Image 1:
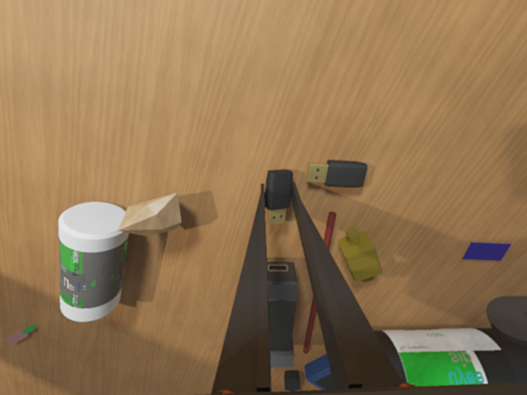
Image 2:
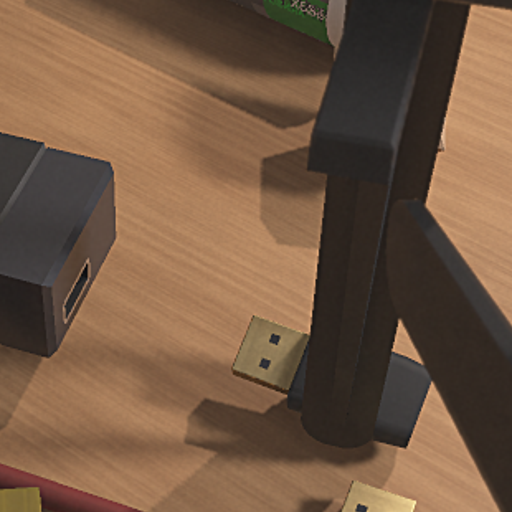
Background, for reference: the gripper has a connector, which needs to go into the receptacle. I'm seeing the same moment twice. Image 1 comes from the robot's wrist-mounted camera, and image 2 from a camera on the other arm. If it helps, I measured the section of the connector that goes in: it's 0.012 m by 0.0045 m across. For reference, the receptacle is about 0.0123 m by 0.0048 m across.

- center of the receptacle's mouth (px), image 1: (277, 267)
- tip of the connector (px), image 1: (275, 222)
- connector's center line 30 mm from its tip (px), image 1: (279, 180)
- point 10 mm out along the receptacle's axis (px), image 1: (278, 256)
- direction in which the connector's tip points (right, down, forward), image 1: [-0.07, 0.92, 0.39]
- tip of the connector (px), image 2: (242, 344)
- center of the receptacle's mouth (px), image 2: (76, 290)
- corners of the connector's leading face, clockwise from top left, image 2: (253, 313), (253, 320), (231, 374), (230, 369)
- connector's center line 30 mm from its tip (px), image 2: (390, 398)
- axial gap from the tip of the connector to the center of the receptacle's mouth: 33.7 mm
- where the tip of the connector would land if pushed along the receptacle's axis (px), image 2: (83, 300)
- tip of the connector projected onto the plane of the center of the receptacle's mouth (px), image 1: (273, 261)
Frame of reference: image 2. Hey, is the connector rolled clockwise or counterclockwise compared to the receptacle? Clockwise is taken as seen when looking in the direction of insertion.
counterclockwise
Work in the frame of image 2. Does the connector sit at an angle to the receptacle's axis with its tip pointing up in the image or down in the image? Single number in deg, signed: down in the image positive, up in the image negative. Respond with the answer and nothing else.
-5
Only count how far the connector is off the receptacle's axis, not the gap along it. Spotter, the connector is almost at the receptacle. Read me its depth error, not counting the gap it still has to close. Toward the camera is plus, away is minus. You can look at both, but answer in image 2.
-6.7 mm
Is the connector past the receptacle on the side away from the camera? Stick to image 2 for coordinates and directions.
Yes
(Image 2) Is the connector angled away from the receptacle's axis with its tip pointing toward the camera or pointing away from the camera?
toward
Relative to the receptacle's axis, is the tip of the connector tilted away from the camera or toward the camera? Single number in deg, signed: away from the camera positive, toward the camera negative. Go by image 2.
-2
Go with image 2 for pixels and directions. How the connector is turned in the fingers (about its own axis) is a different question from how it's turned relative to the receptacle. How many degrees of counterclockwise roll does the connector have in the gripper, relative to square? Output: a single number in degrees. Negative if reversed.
24
